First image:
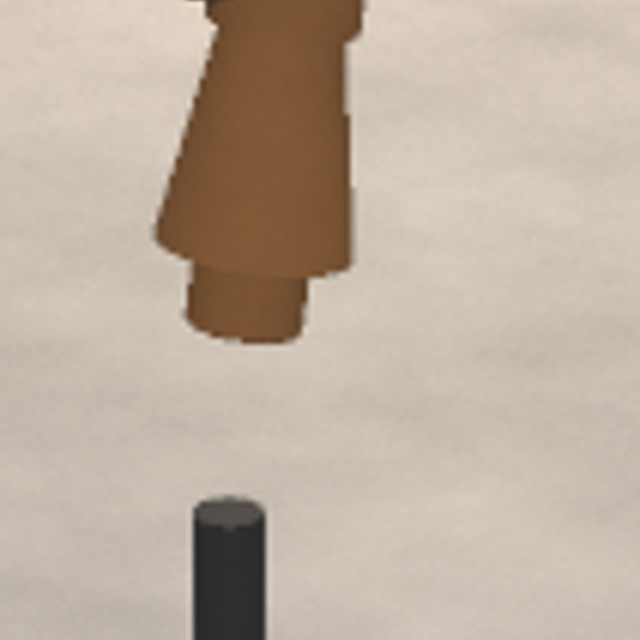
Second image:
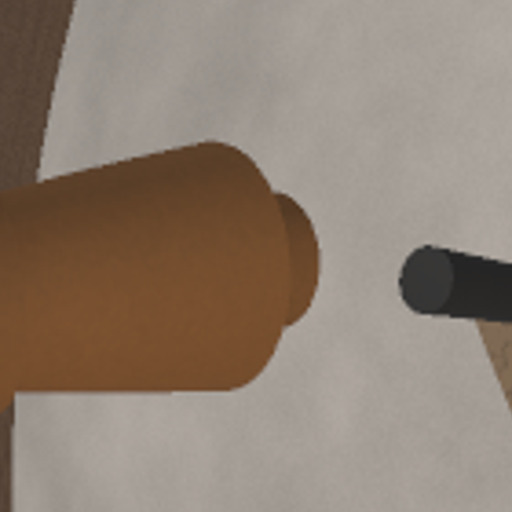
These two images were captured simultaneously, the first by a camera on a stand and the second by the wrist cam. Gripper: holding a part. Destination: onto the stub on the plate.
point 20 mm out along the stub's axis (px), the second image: [314, 261]
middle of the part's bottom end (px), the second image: [274, 260]
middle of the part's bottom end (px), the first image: [243, 326]
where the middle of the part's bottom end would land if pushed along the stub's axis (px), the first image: [243, 517]
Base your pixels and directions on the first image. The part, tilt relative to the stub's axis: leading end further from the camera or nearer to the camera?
nearer
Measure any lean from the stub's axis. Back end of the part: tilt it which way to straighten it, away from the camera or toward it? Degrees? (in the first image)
Toward the camera, 7°
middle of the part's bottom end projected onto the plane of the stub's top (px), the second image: [411, 281]
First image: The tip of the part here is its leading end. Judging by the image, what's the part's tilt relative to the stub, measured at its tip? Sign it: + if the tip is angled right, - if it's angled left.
-7°
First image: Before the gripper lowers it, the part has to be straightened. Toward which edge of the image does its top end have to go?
Left
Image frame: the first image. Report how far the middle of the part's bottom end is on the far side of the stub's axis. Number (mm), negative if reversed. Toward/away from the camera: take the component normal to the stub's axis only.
-1.4
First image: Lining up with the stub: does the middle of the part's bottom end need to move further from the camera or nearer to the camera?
further
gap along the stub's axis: 23.8 mm
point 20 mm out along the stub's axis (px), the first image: [228, 352]
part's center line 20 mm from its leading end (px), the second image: [119, 277]
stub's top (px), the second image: [425, 279]
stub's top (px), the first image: [228, 511]
